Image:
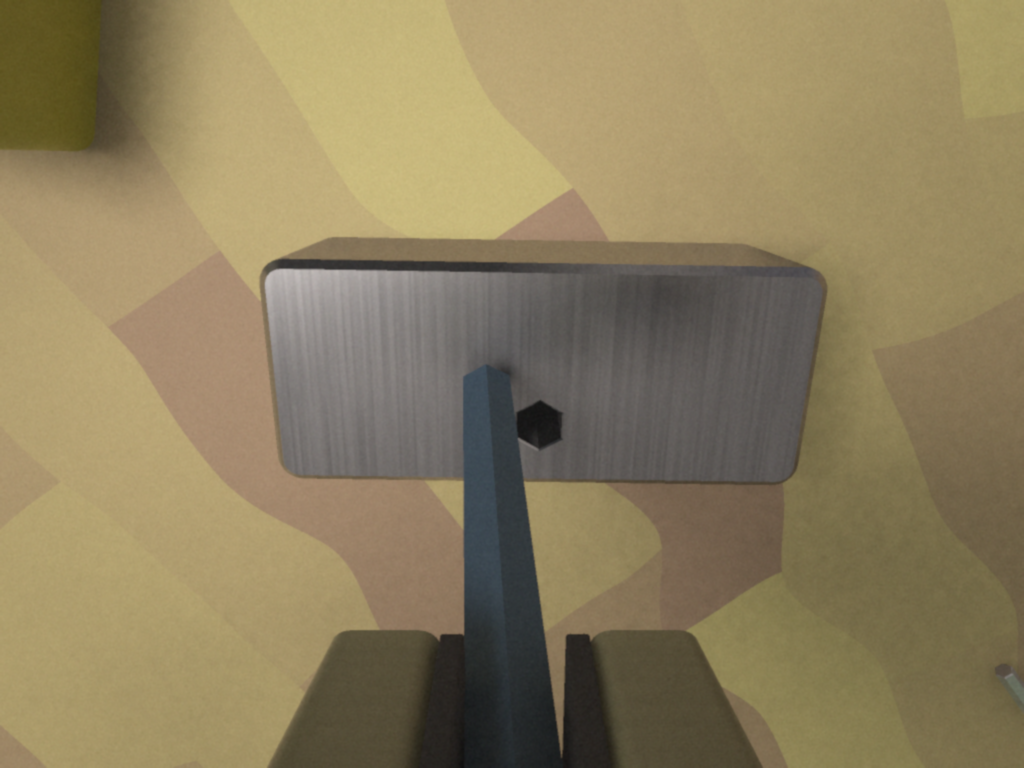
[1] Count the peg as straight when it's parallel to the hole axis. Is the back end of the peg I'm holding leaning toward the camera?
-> No.
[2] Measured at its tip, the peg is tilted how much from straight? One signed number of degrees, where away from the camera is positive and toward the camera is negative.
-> -10.1°
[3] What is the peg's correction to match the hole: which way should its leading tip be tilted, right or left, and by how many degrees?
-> Right, 4.2 degrees
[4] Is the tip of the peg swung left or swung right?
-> It's swung left.
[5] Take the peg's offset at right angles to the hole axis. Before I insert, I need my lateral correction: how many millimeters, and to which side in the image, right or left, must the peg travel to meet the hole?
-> 8.0 mm, right
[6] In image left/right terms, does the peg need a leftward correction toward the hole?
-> No
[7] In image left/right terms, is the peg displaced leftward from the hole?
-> Yes
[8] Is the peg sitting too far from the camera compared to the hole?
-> No
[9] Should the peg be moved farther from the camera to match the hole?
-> Yes
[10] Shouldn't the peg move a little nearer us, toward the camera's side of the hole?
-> No
